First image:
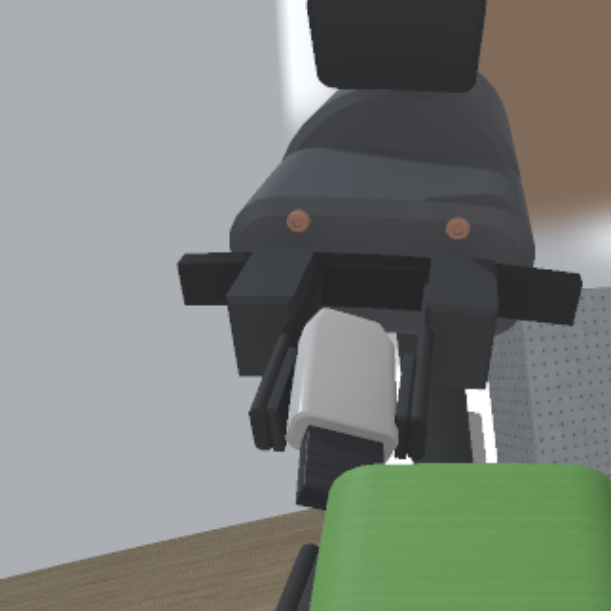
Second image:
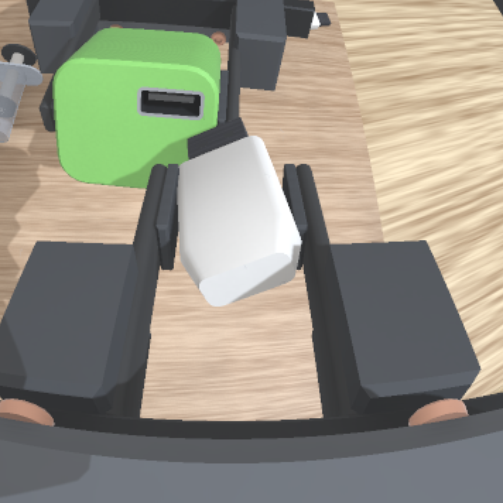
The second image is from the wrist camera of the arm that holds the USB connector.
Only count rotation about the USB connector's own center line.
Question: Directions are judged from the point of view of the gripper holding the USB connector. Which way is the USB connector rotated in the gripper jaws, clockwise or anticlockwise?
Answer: Anticlockwise
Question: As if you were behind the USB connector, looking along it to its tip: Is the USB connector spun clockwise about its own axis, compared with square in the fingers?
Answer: No
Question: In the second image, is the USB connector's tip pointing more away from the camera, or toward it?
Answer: Away
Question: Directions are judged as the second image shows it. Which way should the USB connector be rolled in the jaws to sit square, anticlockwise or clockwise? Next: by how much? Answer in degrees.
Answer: Clockwise, 21 deg
